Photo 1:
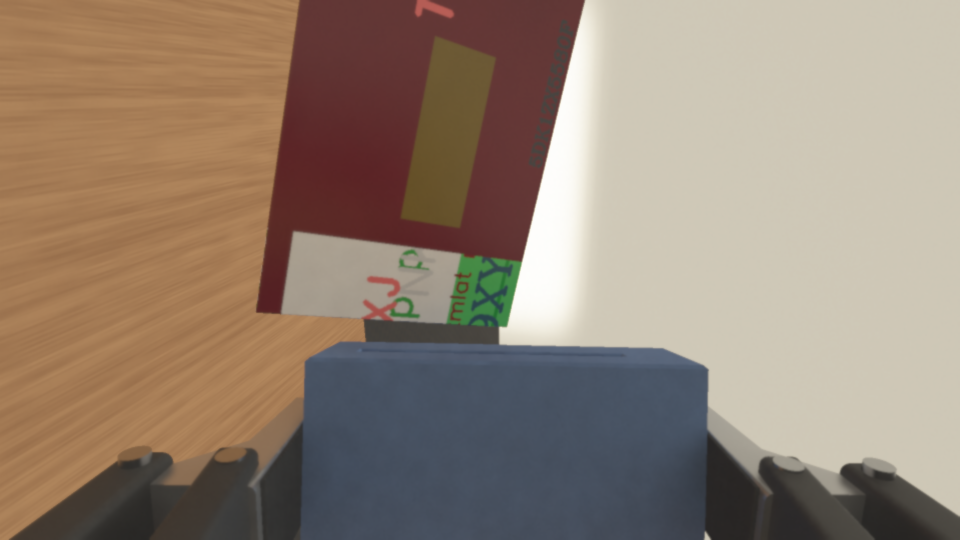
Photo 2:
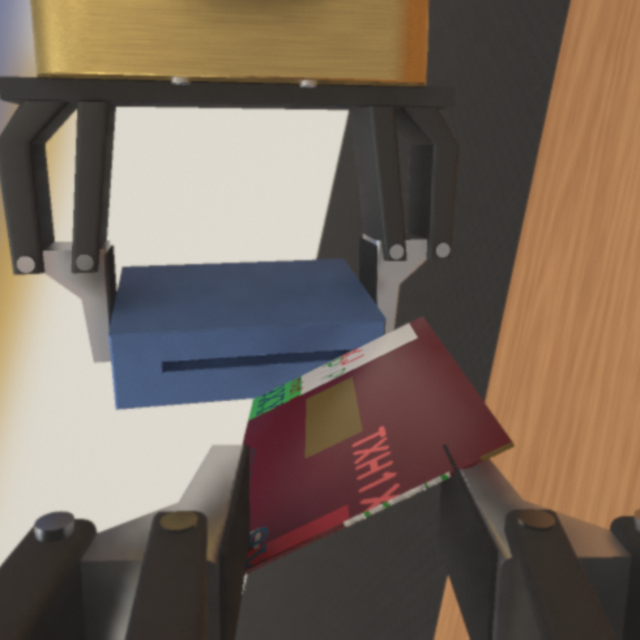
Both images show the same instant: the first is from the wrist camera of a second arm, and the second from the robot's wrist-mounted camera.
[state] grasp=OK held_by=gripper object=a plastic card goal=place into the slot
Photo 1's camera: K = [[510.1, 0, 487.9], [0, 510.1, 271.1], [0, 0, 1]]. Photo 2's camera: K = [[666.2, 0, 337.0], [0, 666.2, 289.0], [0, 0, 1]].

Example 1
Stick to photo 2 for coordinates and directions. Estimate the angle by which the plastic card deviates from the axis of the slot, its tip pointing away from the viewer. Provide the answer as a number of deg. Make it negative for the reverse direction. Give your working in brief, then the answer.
Tip at (337,359)
50 mm back along its center line: (347,428)
If it were straight, that would be at (389,466)
The difference has a component of 45.2 px toward the viewer
At about 3.76 px/mm, that's 45.2 / 3.76 = 12.0 mm
Its tail end leans asin(12.0 / 50) = 14° that way, so its tip points away from the viewer
So: 14

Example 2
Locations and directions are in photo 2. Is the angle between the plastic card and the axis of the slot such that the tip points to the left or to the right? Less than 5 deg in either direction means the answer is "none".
Right

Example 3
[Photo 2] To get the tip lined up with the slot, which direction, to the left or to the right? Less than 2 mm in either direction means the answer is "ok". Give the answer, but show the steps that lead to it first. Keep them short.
Tip at (337,359), slot at (263,360)
Gap along the axis ≈ 6.6 mm
Pushed straight in, it lands at (332,349)
Its miss has a component of 68.8 px to the right
Scale that way ≈ 3.45 px/mm
Offset = 68.8 / 3.45 = 19.9 mm
So: Left

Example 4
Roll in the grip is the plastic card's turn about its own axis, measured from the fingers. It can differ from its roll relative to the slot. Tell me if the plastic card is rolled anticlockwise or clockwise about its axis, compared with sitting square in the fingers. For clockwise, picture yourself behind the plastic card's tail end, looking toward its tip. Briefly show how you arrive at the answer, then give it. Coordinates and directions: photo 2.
Across its tip, its midline runs from (258,398) to (419,319)
Square in the fingers, that would run from (247,359) to (427,359)
So it's rolled about 27° anticlockwise
So: Anticlockwise

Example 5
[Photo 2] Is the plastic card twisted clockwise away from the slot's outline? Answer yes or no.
No

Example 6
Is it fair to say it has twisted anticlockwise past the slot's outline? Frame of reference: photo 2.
Yes
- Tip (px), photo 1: (396,320)
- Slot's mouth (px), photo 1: (492,352)
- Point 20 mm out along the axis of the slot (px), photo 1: (494,259)
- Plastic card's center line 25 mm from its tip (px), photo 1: (419,202)
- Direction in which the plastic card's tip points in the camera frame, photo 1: [-0.22, 0.96, 0.18]
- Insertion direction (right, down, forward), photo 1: [-0.02, 1.00, 0.00]
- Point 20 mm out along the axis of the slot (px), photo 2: (273,396)
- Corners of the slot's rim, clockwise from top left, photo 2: (162,362), (358,349), (357,358), (163,372)
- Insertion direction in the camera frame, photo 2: [-0.22, -0.37, 0.90]
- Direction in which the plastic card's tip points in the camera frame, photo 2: [-0.04, -0.19, 0.98]
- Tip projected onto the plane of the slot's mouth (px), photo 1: (395,352)

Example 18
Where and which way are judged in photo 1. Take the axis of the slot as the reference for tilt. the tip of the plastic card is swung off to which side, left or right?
left

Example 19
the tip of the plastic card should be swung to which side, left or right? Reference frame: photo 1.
right
